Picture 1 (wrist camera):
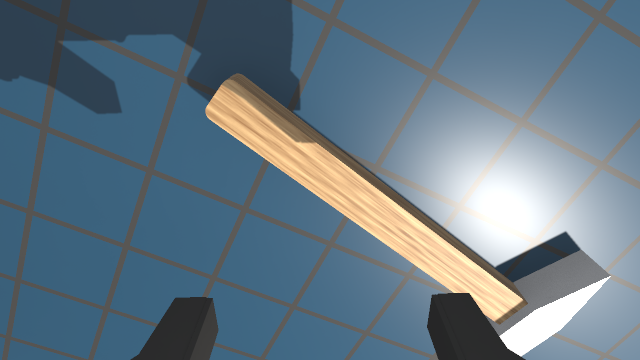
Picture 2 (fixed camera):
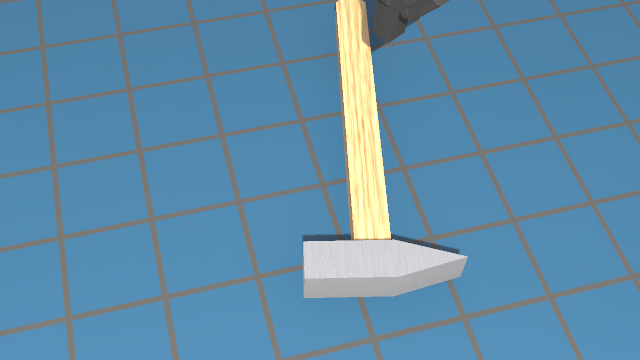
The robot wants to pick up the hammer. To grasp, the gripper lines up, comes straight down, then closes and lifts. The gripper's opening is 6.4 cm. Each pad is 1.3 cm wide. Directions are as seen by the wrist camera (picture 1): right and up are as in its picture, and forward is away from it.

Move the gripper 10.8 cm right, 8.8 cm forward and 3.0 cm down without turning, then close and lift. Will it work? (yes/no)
yes

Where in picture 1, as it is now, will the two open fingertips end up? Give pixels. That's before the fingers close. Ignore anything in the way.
(460, 308) and (577, 306)
